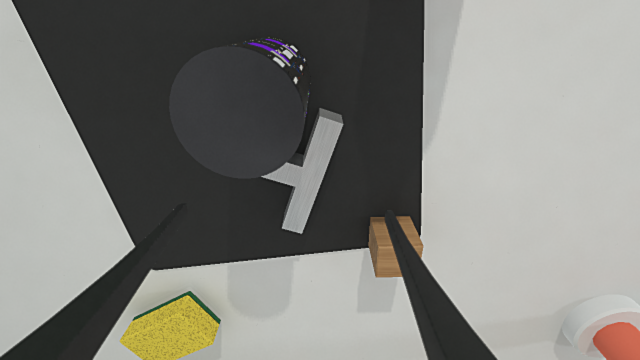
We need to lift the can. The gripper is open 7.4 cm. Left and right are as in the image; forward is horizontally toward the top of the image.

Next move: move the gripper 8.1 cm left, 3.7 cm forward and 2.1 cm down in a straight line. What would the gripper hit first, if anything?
Nothing
